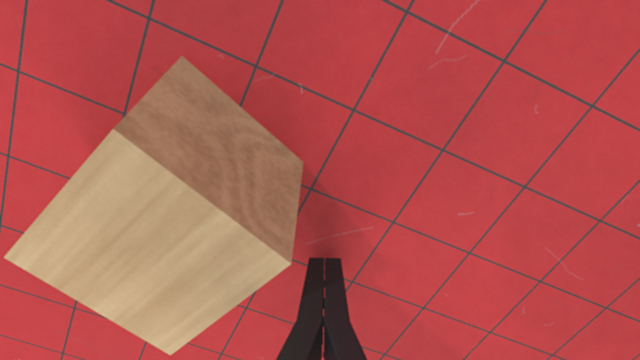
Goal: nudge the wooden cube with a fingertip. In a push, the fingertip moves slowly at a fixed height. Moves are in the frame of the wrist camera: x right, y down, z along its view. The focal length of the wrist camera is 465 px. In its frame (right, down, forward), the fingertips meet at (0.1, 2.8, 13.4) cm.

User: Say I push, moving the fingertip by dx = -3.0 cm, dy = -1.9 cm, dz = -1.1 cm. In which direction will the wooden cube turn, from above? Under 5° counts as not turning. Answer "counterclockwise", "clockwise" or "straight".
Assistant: clockwise
